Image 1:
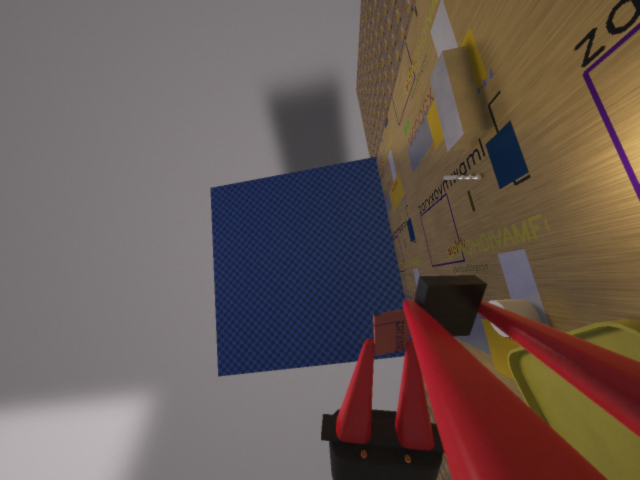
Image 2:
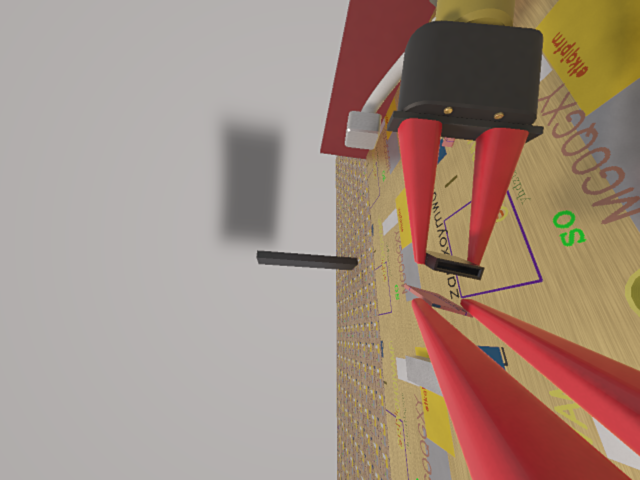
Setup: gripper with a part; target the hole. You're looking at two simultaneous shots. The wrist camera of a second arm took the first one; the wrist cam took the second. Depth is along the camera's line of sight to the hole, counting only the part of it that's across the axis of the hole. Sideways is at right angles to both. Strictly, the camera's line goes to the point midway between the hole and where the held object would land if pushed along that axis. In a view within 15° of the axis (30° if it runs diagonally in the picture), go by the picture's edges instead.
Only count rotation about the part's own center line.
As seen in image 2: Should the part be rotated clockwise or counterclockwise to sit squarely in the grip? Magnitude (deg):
15.9° counterclockwise

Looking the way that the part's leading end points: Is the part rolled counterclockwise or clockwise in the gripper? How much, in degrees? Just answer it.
15.9° clockwise
